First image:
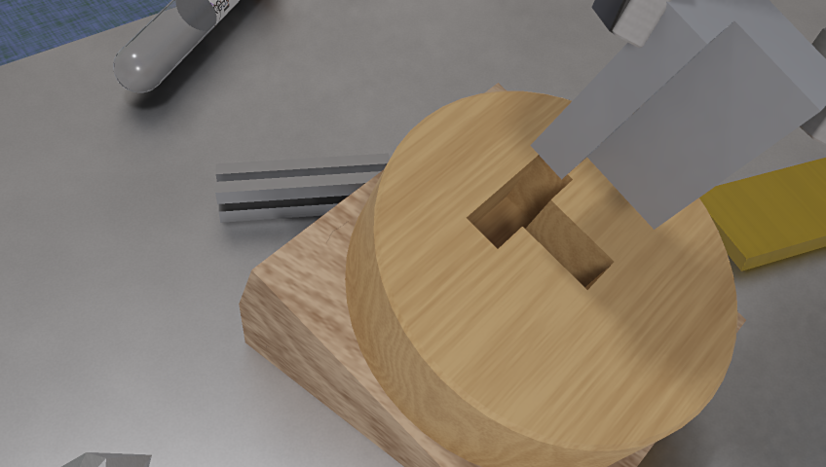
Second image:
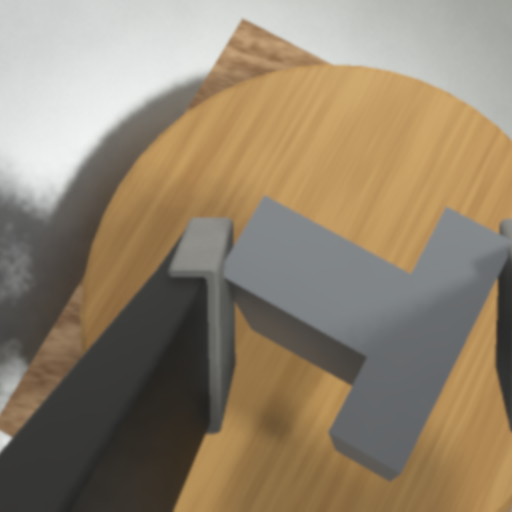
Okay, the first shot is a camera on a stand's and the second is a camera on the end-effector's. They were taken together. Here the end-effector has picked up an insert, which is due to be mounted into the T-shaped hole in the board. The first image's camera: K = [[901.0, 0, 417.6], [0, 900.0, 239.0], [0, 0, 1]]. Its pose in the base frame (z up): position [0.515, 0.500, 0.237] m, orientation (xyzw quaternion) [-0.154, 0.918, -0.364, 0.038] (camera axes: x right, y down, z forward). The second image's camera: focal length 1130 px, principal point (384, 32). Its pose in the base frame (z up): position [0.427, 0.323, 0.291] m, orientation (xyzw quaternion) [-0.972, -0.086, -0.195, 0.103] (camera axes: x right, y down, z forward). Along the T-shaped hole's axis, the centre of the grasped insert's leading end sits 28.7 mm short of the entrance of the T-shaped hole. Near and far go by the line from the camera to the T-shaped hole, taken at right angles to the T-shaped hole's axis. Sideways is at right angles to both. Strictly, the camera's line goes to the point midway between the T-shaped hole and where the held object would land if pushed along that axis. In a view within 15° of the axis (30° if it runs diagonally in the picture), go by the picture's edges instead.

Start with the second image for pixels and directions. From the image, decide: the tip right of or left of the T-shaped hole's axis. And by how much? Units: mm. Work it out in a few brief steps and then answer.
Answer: Tip at (350, 344), T-shaped hole at (361, 326)
Gap along the axis ≈ 28.7 mm
Pushed straight in, it lands at (343, 356)
Its miss has a component of 17.7 px left
Scale that way ≈ 4.55 px/mm
Offset = 17.7 / 4.55 = 3.9 mm
So: left, 3.9 mm
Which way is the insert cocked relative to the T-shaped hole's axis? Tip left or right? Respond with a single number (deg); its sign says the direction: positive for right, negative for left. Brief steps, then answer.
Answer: Tip at (350, 344)
50 mm back along its center line: (349, 301)
If it were straight, that would be at (368, 312)
The difference has a component of 19.8 px left
At about 6.49 px/mm, that's 19.8 / 6.49 = 3.1 mm
Its back end leans asin(3.1 / 50) = 4° that way, so its tip points right
So: 4
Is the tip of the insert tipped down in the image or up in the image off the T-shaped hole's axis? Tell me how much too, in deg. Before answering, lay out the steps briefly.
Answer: Tip at (350, 344)
50 mm back along its center line: (349, 301)
If it were straight, that would be at (368, 312)
The difference has a component of 11.4 px up in the image
At about 6.64 px/mm, that's 11.4 / 6.64 = 1.7 mm
Its back end leans asin(1.7 / 50) = 2° that way, so its tip points down in the image
So: down, 2°
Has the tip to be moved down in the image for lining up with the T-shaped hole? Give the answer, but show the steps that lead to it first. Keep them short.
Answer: Tip at (350, 344), T-shaped hole at (361, 326)
Gap along the axis ≈ 28.7 mm
Pushed straight in, it lands at (343, 356)
Its miss has a component of 30.0 px down in the image
Scale that way ≈ 4.7 px/mm
Offset = 30.0 / 4.7 = 6.4 mm
So: no
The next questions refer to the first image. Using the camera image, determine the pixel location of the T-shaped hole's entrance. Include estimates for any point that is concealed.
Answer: (553, 228)
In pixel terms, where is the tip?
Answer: (619, 163)
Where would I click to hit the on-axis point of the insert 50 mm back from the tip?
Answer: (747, 53)
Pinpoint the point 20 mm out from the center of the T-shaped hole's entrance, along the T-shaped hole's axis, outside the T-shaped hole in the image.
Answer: (586, 193)
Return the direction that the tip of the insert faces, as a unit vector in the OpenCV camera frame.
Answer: [-0.36, 0.41, 0.84]
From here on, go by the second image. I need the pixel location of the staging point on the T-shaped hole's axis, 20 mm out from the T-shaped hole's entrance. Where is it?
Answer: (368, 316)
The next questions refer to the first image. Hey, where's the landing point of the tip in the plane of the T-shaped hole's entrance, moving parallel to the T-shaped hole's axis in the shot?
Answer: (569, 216)
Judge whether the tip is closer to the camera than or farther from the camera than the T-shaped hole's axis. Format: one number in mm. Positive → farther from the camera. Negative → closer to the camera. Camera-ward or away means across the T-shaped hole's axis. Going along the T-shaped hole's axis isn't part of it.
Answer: 7.4
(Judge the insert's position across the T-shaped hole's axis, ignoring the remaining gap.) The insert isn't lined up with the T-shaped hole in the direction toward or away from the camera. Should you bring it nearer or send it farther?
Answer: Nearer
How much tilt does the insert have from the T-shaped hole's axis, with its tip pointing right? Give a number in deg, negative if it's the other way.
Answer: -4
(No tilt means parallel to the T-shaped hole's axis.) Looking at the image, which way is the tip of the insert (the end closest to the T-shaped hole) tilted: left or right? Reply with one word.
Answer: left
